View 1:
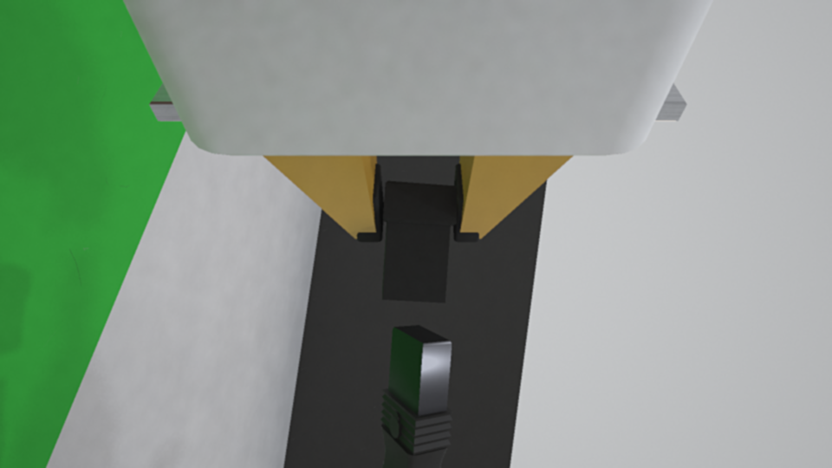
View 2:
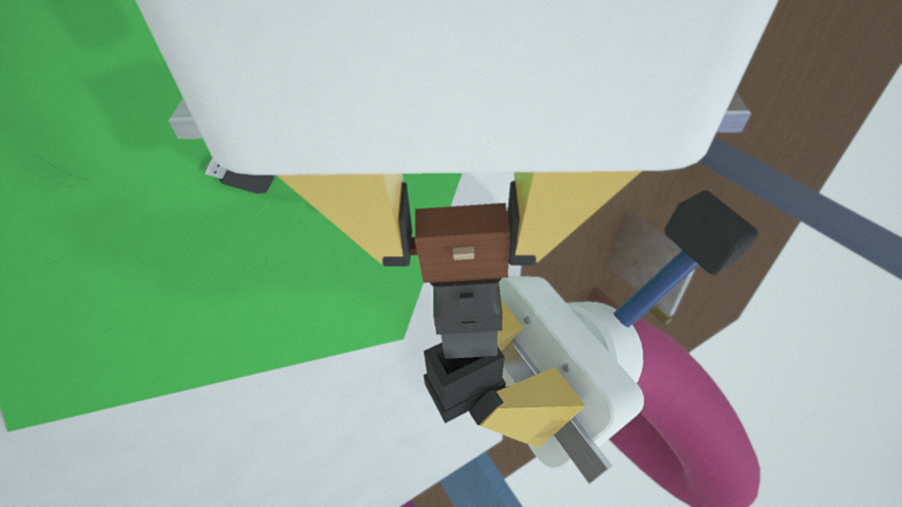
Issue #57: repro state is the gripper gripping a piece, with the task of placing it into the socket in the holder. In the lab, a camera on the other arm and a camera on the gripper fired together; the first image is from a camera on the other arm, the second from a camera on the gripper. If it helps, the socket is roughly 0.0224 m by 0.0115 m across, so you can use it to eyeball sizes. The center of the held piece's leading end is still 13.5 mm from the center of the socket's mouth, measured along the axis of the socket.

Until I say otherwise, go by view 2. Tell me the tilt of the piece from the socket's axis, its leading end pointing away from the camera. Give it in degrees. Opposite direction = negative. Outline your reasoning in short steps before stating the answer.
If it were straight, the piece would be seen about 29° from end-on
It's seen about 28° from end-on
Its back end leans 29 - 28 = 1° closer to the camera, so its leading end points farther from the camera
So: 1

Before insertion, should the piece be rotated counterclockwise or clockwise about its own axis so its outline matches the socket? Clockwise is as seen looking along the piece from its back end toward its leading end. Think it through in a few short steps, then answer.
Across its leading end, its midline runs from x=445, y=347 to x=494, y=344
Matched to the socket, that would run from x=448, y=356 to x=491, y=335
So it's rolled about 26° clockwise
So: Counterclockwise

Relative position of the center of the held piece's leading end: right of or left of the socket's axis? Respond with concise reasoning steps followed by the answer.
Leading end at x=470, y=345, socket at x=463, y=353
Gap along the axis ≈ 13.5 mm
Pushed straight in, it lands at x=470, y=360
Its miss has a component of 6.5 px right
Scale that way ≈ 2.22 px/mm
Offset = 6.5 / 2.22 = 2.9 mm
So: Right

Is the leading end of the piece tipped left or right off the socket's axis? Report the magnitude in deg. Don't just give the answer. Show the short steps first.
Leading end at x=470, y=345
50 mm back along its center line: x=465, y=276
If it were straight, that would be at x=470, y=275
The difference has a component of 4.9 px left
At about 2.87 px/mm, that's 4.9 / 2.87 = 1.7 mm
Its back end leans asin(1.7 / 50) = 2° that way, so its leading end points right
So: Right, 2°

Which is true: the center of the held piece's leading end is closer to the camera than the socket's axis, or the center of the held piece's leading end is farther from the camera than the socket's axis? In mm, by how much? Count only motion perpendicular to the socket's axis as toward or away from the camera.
Closer, 3.4 mm

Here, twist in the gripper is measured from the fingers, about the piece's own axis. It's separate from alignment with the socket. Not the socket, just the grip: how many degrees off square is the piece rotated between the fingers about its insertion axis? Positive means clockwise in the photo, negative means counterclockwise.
-2°

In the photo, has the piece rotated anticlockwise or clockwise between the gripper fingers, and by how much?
It has rotated 2° anticlockwise between the fingers.
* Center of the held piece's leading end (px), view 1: x=421, y=333
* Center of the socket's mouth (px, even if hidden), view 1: x=410, y=294
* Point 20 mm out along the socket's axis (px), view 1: x=407, y=350
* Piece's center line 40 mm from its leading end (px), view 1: x=412, y=444
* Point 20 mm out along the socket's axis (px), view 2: x=463, y=330
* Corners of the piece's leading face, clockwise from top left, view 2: x=445, y=336, x=493, y=333, x=495, y=355, x=446, y=358
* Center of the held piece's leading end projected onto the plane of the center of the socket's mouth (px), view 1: x=423, y=295

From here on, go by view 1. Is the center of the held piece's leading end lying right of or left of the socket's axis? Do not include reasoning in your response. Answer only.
Right

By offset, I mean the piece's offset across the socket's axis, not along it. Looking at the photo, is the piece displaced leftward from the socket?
No
